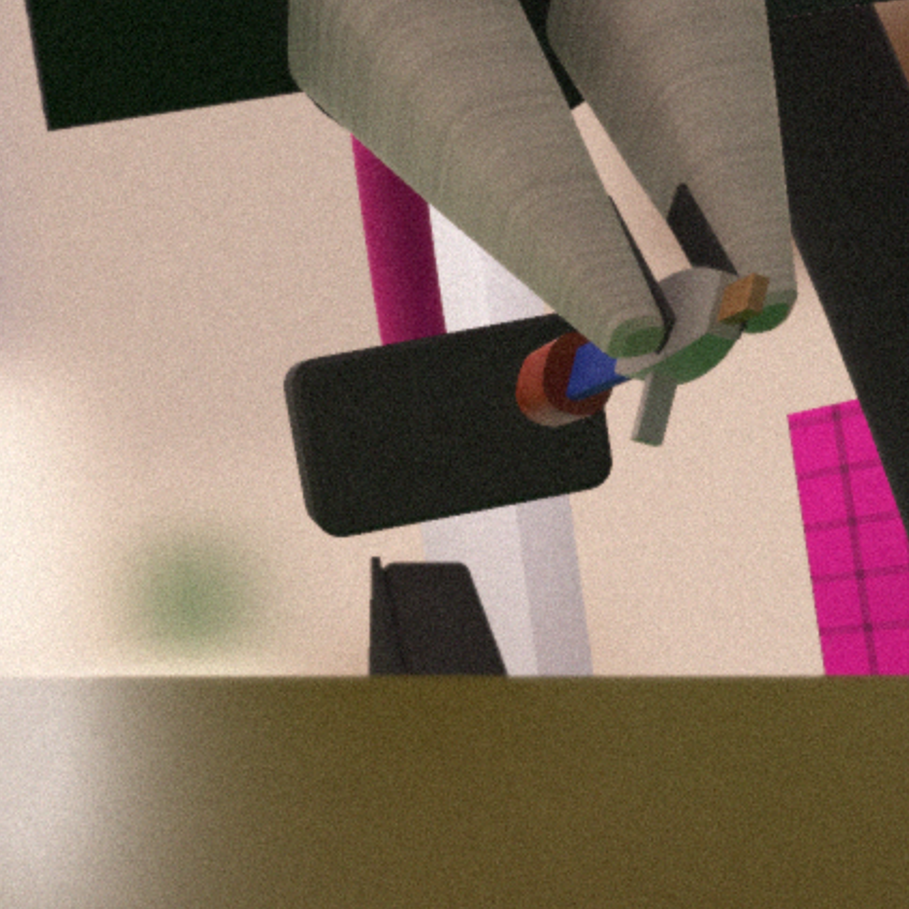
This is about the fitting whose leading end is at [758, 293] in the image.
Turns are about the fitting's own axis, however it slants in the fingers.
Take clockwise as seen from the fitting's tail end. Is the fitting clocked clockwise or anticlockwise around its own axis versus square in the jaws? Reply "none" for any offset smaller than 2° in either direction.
anticlockwise
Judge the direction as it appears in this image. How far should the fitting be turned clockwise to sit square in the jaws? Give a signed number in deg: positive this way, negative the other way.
-26
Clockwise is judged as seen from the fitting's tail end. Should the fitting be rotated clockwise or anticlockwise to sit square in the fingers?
clockwise
